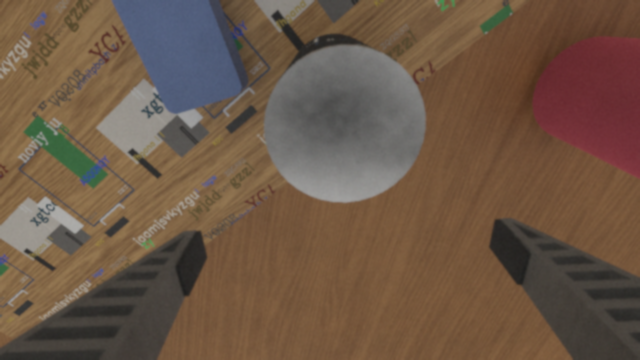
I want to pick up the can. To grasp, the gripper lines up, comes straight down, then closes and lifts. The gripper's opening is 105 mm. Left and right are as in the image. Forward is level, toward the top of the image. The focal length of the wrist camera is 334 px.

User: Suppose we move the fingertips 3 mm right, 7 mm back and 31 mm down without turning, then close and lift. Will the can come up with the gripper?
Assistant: No.

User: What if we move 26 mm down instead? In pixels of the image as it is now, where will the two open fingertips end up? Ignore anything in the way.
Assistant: [223, 208] and [463, 198]

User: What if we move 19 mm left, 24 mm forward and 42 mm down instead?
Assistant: [183, 144] and [415, 134]
